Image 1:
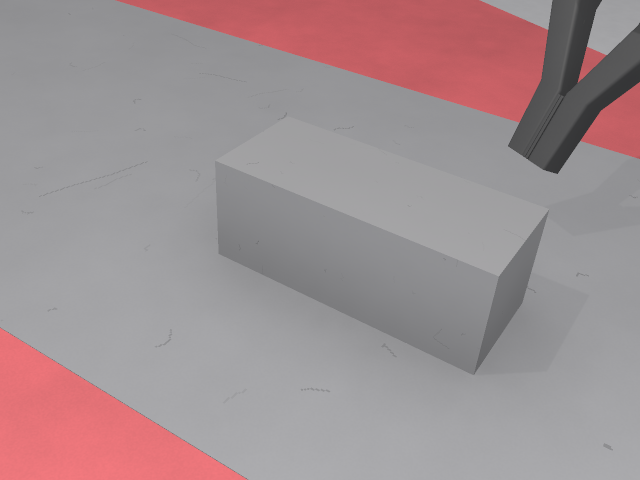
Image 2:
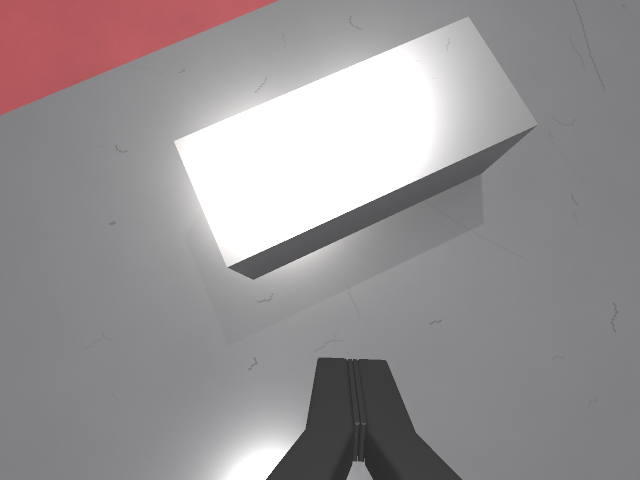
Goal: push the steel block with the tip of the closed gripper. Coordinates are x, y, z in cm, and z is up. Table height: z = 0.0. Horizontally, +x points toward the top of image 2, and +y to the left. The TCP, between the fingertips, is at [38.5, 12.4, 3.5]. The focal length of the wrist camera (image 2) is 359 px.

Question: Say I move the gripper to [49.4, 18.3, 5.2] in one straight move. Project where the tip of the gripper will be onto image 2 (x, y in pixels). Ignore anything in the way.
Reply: [167, 26]

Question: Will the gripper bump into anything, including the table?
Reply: Yes.

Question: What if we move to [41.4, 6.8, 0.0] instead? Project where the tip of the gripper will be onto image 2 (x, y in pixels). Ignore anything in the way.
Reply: [477, 288]

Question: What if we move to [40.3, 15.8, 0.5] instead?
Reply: [259, 313]

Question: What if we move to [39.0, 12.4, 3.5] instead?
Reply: [351, 357]

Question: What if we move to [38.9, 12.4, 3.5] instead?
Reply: [351, 359]

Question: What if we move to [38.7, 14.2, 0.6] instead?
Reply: [300, 355]
